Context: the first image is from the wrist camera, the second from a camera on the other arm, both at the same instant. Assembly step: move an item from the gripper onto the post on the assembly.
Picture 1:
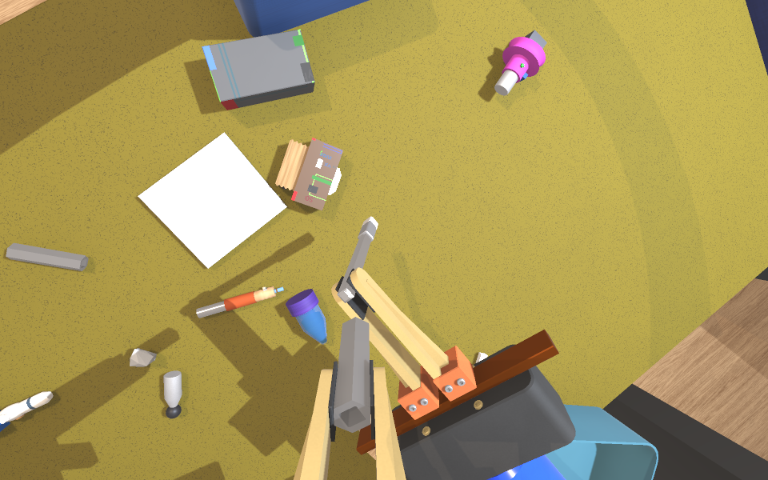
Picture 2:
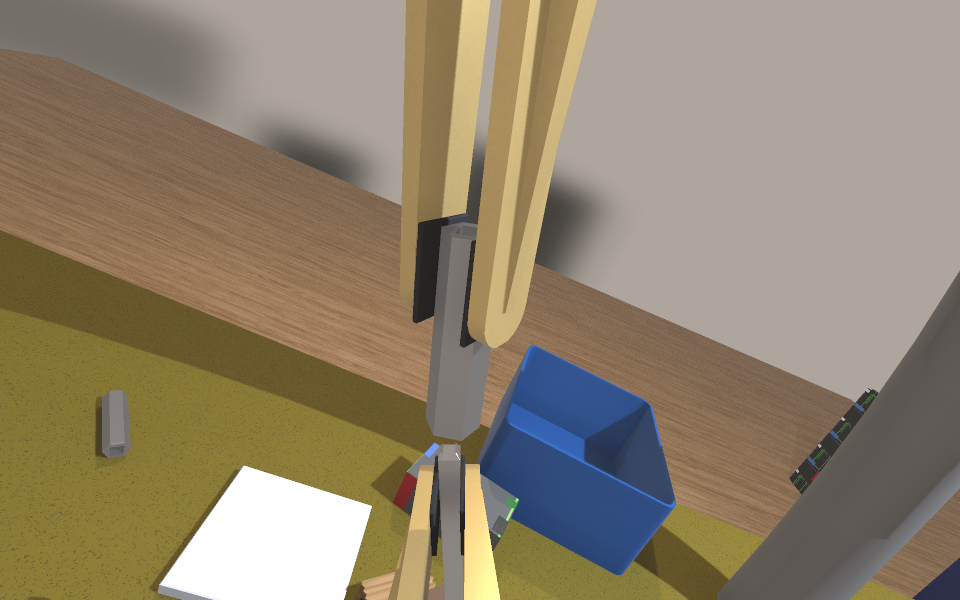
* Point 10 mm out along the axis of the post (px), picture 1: (341, 308)
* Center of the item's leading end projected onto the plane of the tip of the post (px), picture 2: (453, 474)

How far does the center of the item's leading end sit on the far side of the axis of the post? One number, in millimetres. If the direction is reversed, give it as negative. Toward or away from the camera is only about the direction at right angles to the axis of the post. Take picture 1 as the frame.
4.5

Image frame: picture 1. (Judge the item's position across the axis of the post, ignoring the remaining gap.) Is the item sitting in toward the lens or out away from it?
out
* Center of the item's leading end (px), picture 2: (452, 422)
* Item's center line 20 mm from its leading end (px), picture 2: (460, 355)

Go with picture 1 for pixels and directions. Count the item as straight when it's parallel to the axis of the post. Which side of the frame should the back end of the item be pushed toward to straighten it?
Left

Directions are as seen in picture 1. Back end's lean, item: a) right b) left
a

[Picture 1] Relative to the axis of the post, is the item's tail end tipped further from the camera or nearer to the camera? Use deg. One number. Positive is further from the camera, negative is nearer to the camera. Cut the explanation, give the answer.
-4

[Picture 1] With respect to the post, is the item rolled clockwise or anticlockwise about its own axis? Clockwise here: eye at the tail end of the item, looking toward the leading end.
Clockwise

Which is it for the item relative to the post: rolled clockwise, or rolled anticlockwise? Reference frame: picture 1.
Clockwise
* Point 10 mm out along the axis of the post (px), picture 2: (448, 419)
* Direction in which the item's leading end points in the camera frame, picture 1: [-0.05, -0.34, 0.94]
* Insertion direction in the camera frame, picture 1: [0.08, -0.37, 0.93]
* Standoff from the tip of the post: 16.6 mm
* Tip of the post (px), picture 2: (449, 448)
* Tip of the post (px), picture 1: (345, 297)
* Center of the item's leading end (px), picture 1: (355, 329)
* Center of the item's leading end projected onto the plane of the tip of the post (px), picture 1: (360, 309)
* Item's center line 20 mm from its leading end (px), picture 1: (354, 357)
